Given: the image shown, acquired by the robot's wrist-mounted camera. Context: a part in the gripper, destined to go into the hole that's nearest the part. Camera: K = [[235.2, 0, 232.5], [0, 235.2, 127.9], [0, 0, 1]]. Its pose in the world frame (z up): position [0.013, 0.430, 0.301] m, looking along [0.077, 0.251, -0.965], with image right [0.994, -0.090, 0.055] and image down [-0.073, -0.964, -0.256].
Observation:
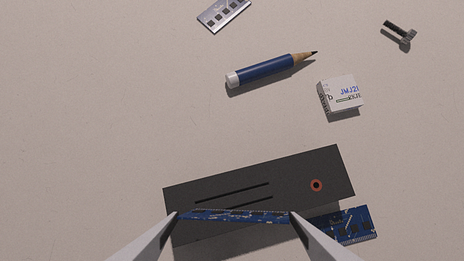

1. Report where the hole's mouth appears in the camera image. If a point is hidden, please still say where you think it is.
(236, 207)

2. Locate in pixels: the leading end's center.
(239, 211)

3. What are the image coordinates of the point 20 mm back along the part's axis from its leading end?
(234, 216)

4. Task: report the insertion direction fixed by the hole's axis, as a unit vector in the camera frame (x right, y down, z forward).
[-0.06, 0.26, 0.96]

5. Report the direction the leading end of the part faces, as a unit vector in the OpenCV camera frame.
[0.21, 0.17, 0.96]

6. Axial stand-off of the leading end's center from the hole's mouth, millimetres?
Can't tell exactly from nearly end-on: probably 22 to 46 mm. A side view would help.

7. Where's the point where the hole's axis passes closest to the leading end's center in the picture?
(239, 211)

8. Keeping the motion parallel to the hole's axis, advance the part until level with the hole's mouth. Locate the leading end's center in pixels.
(236, 207)

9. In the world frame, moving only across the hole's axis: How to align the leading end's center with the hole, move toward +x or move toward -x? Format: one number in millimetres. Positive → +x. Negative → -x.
0.0

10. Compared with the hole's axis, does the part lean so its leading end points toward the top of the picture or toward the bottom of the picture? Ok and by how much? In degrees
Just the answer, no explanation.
5 deg up

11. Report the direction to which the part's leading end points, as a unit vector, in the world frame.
[0.27, 0.06, -0.96]

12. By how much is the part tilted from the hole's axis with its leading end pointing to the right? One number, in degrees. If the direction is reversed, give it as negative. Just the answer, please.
15

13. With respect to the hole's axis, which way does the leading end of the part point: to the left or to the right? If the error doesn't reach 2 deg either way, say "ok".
right

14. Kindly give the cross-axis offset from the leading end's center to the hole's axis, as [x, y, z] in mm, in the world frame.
[0.0, 0.1, 0.0]

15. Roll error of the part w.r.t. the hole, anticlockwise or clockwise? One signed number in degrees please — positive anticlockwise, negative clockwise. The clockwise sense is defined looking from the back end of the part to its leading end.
-15

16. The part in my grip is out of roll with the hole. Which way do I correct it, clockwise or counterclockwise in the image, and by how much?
Counterclockwise, by 15°.
